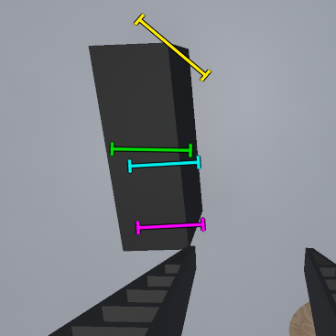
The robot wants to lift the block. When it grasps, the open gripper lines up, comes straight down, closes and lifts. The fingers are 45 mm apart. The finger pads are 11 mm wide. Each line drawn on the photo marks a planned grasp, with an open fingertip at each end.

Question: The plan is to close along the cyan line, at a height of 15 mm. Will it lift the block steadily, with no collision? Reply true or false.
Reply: true
